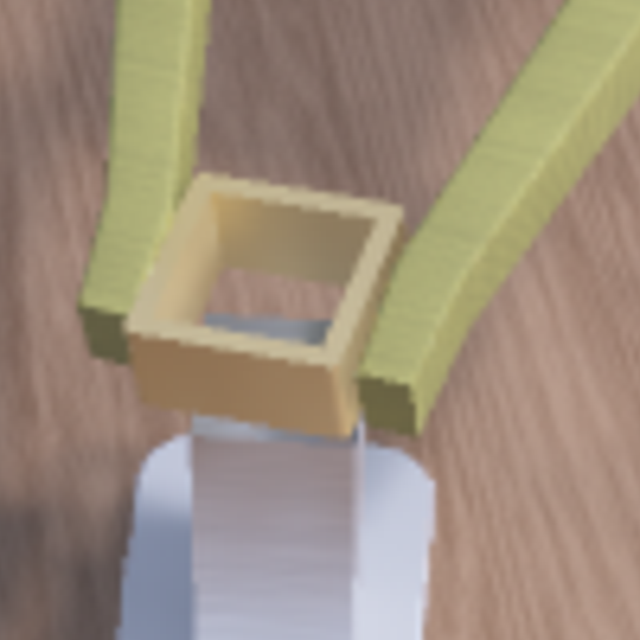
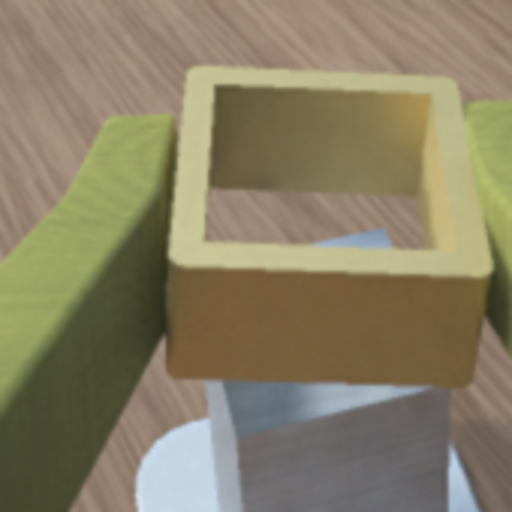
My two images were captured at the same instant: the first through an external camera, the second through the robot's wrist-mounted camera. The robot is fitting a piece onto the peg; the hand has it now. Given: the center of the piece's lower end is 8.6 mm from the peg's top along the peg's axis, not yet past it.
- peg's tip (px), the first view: [279, 378]
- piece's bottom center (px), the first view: [277, 342]
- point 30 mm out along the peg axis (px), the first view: [279, 243]
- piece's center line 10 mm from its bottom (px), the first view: [269, 297]
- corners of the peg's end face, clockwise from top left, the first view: [205, 313], [368, 323], [356, 446], [189, 435]
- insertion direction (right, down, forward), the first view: [-0.01, 0.63, 0.77]
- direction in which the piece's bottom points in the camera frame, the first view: [0.10, 0.63, 0.77]
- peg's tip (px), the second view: [316, 323]
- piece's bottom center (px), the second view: [316, 270]
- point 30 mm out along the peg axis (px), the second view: [307, 133]
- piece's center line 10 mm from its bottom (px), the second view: [322, 205]
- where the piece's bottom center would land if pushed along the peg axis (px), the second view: [318, 321]
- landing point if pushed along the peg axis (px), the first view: [277, 380]
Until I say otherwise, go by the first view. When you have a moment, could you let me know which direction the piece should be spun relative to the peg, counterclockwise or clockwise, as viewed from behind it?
Counterclockwise
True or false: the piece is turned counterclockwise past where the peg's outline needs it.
False
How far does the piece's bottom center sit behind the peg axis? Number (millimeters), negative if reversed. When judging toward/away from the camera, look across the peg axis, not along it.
-0.3
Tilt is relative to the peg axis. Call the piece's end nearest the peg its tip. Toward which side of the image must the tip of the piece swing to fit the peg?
Left
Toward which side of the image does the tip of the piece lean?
Right
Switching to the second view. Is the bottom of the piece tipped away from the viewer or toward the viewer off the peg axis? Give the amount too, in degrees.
2° toward
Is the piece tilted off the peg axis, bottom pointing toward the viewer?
yes
